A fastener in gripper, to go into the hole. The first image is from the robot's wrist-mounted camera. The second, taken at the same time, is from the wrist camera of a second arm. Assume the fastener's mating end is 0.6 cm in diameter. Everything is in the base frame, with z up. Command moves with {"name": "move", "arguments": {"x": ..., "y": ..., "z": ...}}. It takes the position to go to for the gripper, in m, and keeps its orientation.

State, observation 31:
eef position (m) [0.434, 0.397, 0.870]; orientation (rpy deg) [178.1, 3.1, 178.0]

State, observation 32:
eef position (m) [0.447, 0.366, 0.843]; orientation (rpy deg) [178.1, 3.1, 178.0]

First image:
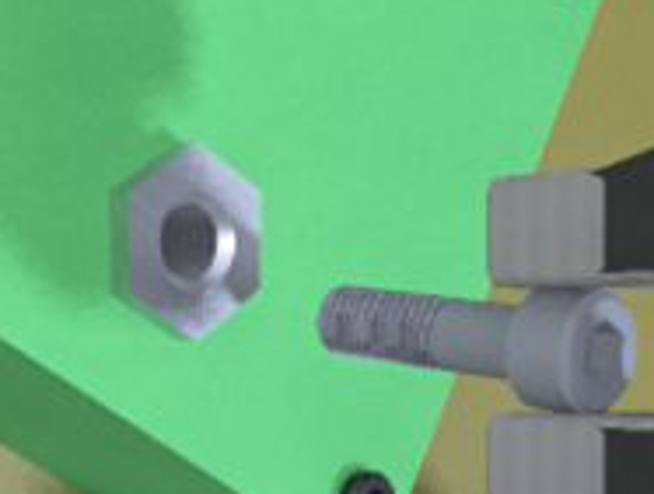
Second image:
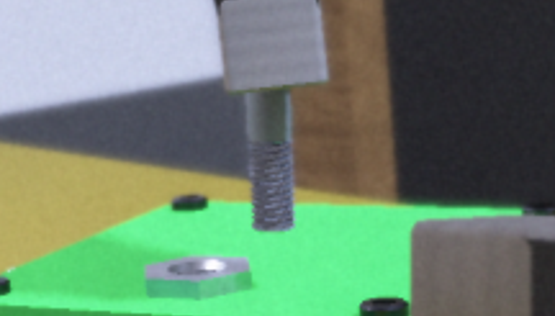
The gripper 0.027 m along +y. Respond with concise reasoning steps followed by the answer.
Now at [0.447, 0.366, 0.843]
Move by [0.000, 0.027, 0.000]
x: 0.447 + 0.000 = 0.447
y: 0.366 + 0.027 = 0.393
z: 0.843 + 0.000 = 0.843
Answer: {"name": "move", "arguments": {"x": 0.447, "y": 0.393, "z": 0.843}}

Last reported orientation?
[178.1, 3.1, 178.0]

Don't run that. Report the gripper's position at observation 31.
[0.434, 0.397, 0.870]
